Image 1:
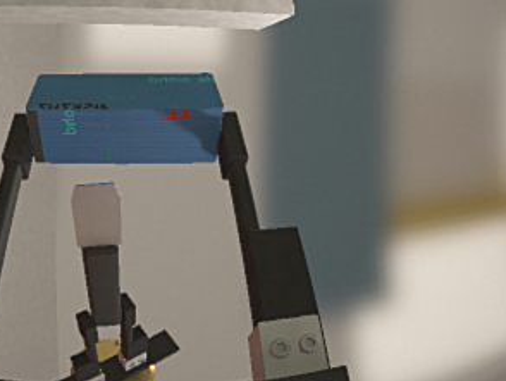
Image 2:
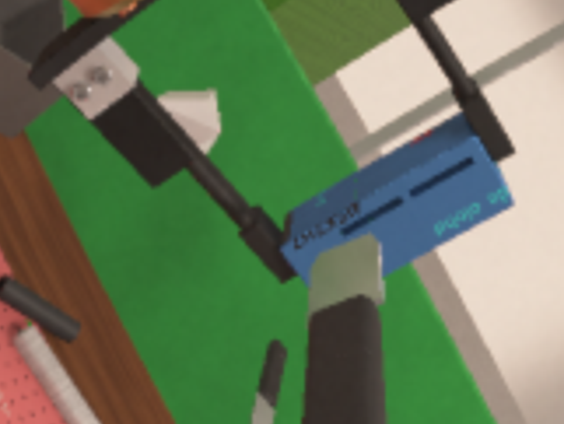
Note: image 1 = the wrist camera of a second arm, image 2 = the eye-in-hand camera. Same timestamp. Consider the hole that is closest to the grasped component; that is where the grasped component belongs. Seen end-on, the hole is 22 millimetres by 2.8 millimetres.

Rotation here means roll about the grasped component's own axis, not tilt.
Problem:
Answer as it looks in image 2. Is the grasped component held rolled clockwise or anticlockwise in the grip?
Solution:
Anticlockwise

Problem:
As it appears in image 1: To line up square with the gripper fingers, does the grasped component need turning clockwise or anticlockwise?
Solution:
Anticlockwise
